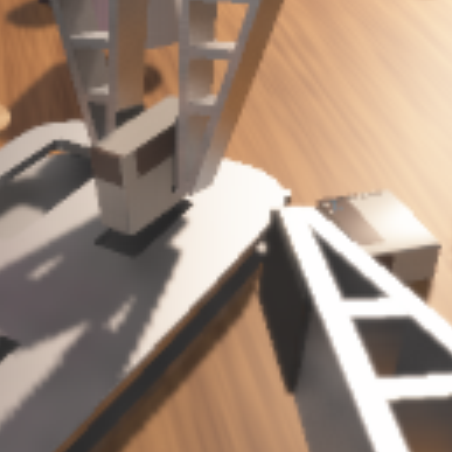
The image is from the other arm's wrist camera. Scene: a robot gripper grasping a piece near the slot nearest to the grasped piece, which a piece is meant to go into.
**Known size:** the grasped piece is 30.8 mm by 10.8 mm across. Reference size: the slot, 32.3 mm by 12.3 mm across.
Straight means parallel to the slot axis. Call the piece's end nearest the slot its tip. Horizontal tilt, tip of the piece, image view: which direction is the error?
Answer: Right
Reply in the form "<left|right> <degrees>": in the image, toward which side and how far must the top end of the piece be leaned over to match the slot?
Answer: right 9.9
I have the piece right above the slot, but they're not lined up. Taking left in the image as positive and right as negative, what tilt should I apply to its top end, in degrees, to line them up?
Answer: -9.9°
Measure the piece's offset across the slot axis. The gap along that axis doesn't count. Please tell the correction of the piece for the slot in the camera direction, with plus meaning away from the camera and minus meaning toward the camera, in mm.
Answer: -5.6 mm
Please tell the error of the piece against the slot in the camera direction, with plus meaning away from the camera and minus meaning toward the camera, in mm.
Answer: +5.6 mm
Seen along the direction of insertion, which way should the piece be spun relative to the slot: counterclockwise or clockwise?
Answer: It should be spun counterclockwise.
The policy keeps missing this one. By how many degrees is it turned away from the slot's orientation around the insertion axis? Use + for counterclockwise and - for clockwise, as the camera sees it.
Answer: -12.8°
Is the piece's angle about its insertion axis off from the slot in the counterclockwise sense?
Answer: No.
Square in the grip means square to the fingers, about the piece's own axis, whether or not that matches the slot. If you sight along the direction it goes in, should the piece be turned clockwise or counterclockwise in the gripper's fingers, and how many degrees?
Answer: Counterclockwise, 15.4 degrees
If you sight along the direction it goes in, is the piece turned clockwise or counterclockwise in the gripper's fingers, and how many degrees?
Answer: Clockwise, 15.4 degrees
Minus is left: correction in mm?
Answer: -2.3 mm
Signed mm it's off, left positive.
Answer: -2.3 mm
